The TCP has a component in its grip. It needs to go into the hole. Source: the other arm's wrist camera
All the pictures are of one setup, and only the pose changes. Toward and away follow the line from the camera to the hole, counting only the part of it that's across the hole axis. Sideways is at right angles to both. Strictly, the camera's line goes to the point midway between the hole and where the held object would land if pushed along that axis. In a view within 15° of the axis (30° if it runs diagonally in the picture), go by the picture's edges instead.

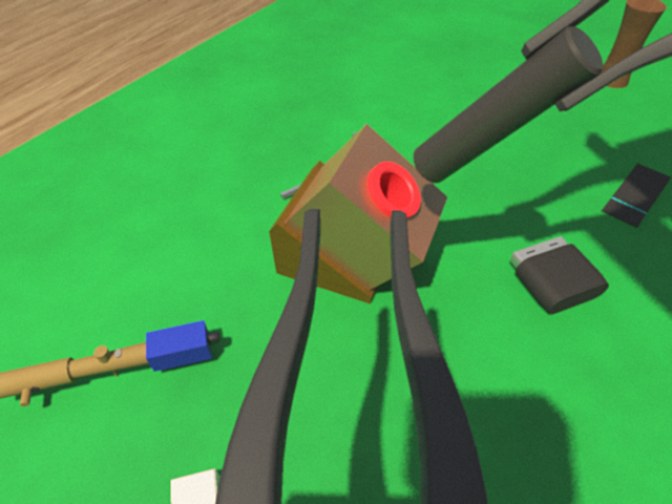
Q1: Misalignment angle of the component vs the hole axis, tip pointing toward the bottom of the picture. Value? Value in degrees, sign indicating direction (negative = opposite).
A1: 0

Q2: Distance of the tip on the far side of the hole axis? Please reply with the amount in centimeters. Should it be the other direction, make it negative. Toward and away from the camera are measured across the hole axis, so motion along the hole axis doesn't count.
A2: 0.0

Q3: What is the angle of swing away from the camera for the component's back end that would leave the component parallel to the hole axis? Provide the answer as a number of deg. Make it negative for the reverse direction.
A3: 0

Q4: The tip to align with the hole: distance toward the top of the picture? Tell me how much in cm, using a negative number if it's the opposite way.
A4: 0.0
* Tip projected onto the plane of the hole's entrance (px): (396,188)

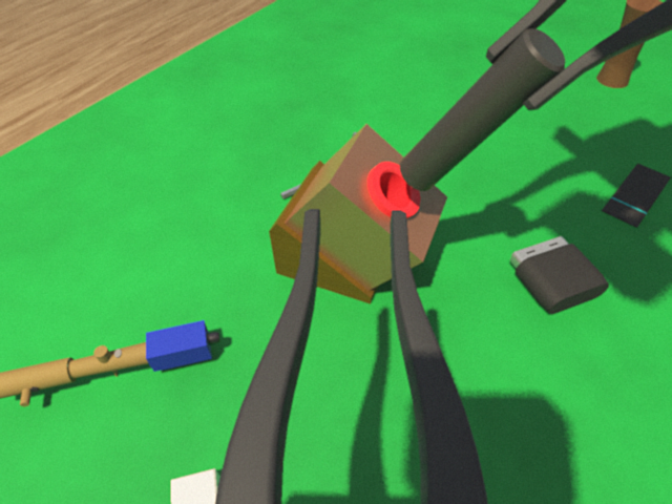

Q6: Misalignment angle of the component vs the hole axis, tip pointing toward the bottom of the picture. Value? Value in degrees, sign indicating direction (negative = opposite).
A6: 6

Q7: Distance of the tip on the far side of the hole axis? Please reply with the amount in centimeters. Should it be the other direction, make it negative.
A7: 0.0

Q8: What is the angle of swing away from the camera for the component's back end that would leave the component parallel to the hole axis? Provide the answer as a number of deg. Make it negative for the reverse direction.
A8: 2
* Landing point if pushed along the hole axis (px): (396,188)

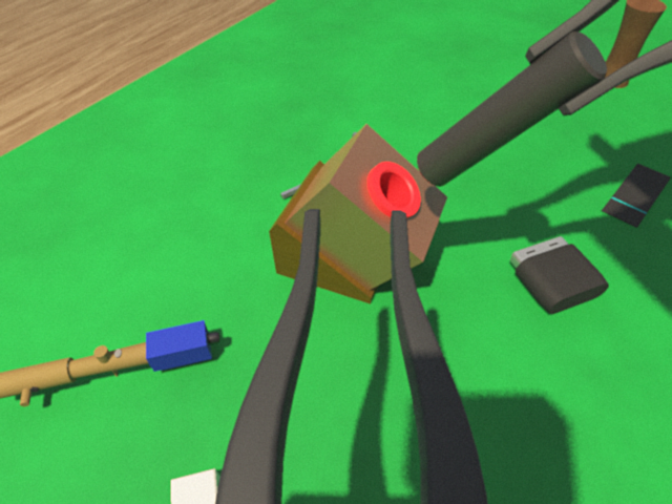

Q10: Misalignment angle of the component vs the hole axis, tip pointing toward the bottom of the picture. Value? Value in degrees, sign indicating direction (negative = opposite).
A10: 0

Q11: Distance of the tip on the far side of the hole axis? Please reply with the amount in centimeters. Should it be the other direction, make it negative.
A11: 0.1

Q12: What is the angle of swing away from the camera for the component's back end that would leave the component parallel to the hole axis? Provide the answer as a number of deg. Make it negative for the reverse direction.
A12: 0

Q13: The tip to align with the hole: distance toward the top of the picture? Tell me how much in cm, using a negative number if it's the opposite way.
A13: 0.2
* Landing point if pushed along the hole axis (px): (400,191)
